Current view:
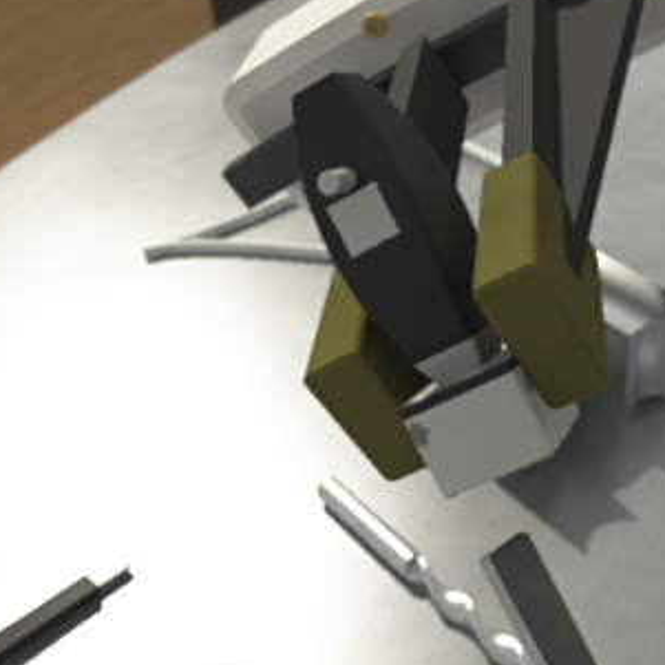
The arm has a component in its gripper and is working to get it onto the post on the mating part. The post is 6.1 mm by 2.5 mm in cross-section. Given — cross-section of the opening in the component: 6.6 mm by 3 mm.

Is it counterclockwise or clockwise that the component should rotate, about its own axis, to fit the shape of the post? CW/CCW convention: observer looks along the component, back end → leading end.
clockwise
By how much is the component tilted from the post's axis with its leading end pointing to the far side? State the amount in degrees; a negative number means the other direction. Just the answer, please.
-1
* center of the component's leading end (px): (515, 454)
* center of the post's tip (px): (501, 543)
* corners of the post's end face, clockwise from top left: (482, 554), (512, 532), (519, 531), (489, 554)
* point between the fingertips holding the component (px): (454, 383)
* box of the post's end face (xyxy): [482, 531, 519, 554]
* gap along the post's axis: 8.7 mm
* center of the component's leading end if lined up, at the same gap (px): (465, 476)
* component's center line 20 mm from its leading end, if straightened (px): (430, 291)
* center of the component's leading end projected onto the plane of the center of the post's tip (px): (550, 522)
